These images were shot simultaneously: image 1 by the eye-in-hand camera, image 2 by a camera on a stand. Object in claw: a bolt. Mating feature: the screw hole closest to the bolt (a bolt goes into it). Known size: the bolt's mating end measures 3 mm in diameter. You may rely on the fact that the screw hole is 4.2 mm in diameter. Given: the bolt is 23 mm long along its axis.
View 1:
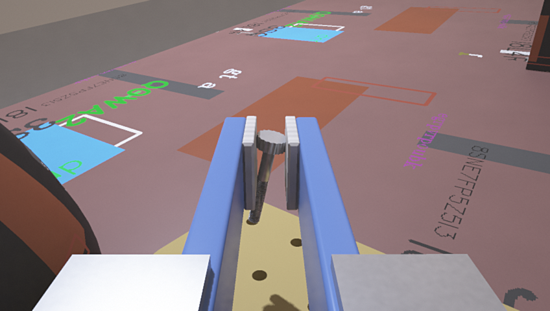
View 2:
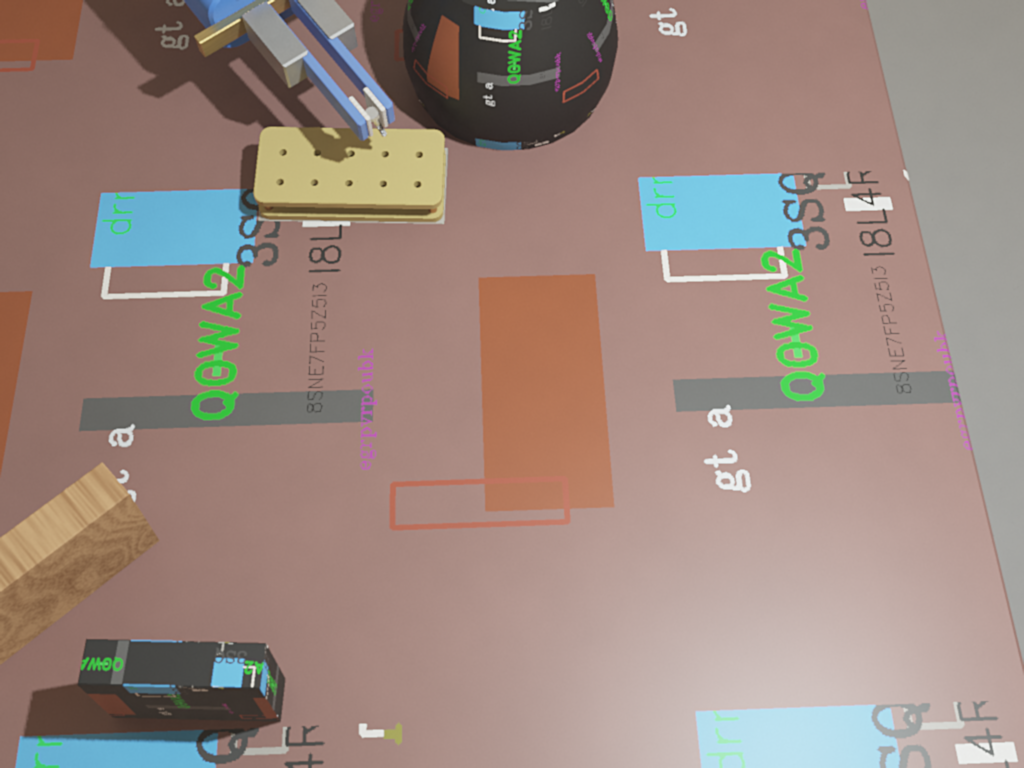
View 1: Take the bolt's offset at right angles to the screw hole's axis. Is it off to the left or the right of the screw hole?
left
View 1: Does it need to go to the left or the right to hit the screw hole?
right
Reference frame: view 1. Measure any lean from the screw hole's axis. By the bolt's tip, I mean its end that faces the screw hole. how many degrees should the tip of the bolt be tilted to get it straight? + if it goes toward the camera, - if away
+2°
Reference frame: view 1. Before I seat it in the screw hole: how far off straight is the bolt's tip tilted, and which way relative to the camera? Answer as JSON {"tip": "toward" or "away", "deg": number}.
{"tip": "away", "deg": 2}
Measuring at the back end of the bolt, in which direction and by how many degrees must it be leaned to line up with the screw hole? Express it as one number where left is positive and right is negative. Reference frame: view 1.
+12°
